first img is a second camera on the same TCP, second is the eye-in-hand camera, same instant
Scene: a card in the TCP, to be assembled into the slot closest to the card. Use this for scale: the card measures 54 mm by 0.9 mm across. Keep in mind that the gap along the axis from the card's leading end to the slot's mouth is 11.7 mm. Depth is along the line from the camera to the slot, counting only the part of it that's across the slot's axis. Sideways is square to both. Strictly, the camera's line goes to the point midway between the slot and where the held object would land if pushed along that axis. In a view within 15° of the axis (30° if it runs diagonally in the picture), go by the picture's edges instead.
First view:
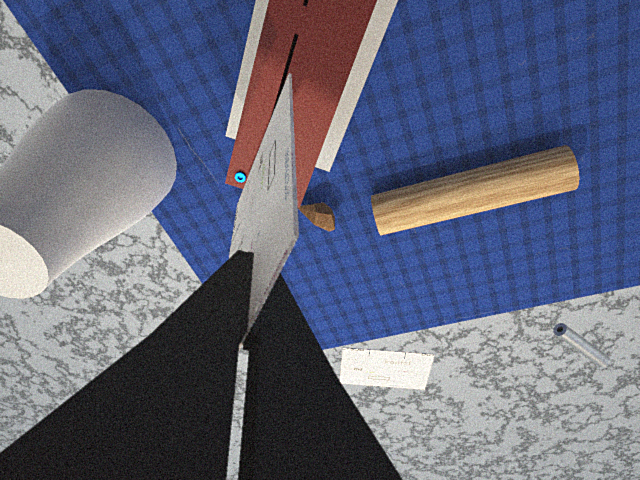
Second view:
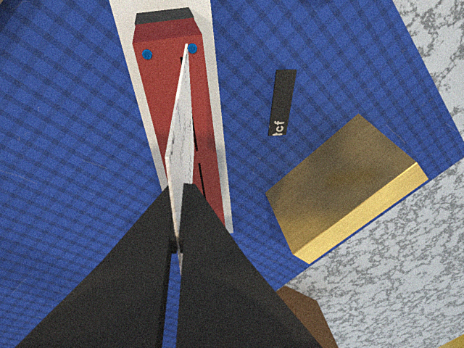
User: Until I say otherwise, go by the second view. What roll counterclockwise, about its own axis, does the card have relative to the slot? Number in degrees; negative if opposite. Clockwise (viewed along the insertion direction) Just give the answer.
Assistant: -5
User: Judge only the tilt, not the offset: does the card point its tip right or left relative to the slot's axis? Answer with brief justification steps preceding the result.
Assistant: Tip at (190, 102)
50 mm back along its center line: (184, 162)
If it were straight, that would be at (203, 158)
The difference has a component of 19.4 px left
At about 2.8 px/mm, that's 19.4 / 2.8 = 6.9 mm
Its back end leans asin(6.9 / 50) = 8° that way, so its tip points right
Final answer: Right
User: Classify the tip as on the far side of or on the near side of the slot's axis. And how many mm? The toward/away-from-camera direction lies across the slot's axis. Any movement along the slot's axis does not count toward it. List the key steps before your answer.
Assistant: The second view: tip at (190, 102), slot at (190, 108)
The first view: tip at (261, 145), slot at (274, 110)
Let g be the gap along the axis, d the offset away from the second view's camera, and s the offset to the right in the second view
s ≈ 0.9 mm
In the second view it looks -3.2 mm out along the axis: 0.43 g + 0.9 d - 0.01 s = -3.2
In the first view it looks 12.7 mm out along the axis: 0.36 g - 0.91 d + 0.18 s = 12.7
Solving: g = 11.7 mm, d = -9.1 mm
Final answer: Near side, 9.1 mm
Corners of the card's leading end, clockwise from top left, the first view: (287, 76), (289, 78), (240, 202), (238, 201)
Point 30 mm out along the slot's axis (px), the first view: (259, 143)
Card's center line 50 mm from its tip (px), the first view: (254, 229)
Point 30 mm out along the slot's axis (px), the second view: (196, 136)
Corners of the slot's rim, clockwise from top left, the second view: (180, 59), (183, 58), (198, 149), (195, 150)
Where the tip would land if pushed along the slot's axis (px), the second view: (188, 92)
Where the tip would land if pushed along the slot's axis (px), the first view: (267, 132)
